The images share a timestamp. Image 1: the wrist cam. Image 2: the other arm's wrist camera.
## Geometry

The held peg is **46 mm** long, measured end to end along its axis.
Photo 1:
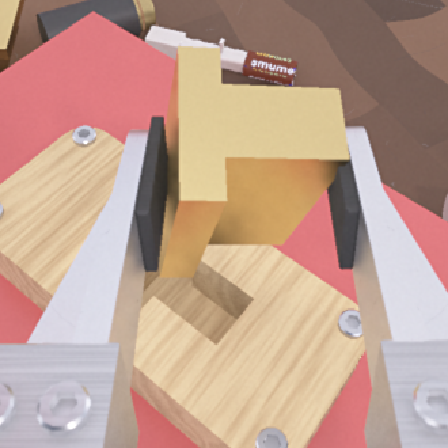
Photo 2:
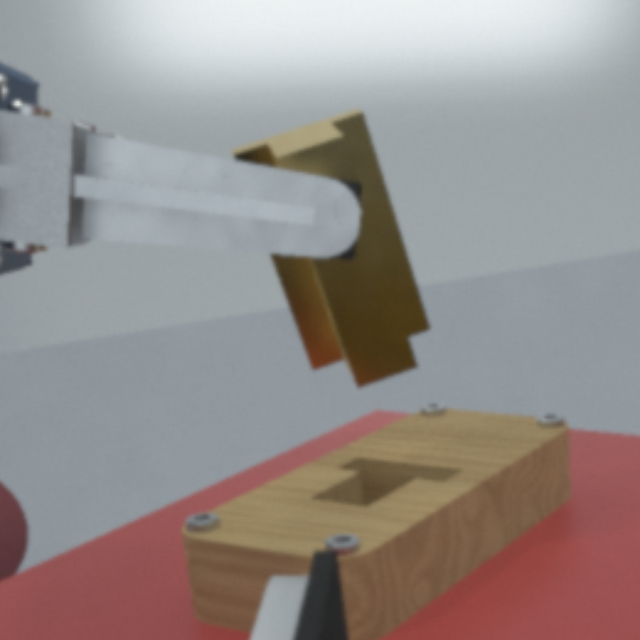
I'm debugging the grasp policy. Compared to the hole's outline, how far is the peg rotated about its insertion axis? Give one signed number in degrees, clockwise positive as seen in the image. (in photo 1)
-41.6°

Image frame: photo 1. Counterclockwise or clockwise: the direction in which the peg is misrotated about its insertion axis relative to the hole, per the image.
counterclockwise

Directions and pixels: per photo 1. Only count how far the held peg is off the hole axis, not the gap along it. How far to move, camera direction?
2.4 mm toward the camera.

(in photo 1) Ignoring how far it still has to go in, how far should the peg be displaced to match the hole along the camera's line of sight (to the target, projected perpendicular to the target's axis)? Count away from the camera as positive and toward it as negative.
-2.4 mm

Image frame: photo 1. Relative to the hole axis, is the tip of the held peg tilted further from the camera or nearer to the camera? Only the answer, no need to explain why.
further

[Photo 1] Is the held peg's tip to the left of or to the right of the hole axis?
right

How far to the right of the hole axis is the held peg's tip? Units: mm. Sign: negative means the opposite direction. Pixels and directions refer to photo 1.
6.2

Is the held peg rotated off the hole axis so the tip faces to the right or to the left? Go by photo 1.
left

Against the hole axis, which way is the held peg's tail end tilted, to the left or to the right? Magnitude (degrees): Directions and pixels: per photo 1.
right, 6.2 deg
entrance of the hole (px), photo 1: (189, 286)
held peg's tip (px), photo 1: (220, 216)
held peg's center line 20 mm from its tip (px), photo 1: (236, 181)
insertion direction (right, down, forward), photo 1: [-0.06, 0.67, 0.74]
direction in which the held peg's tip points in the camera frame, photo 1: [-0.16, 0.47, 0.87]
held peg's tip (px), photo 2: (377, 358)
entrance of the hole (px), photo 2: (375, 482)
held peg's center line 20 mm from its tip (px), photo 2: (345, 266)
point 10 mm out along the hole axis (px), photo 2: (371, 437)
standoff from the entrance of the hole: 28.4 mm
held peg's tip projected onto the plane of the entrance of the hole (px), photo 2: (388, 490)
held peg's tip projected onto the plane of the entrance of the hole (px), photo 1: (215, 278)

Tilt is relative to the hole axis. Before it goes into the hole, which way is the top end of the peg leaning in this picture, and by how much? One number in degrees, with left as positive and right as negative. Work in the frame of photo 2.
13.4°

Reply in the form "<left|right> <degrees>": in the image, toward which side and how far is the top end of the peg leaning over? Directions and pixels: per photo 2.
left 13.4
